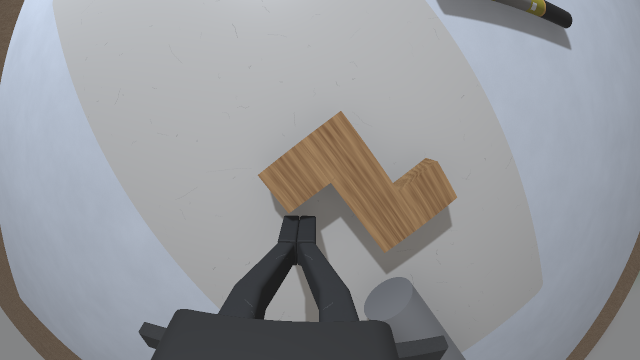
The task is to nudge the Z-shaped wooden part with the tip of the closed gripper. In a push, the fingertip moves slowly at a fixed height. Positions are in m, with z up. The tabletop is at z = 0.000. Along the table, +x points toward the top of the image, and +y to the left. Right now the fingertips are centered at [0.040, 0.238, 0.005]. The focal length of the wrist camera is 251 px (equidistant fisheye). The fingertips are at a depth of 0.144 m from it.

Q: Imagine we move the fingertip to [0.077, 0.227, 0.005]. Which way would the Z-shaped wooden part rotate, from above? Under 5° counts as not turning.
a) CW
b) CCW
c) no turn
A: a
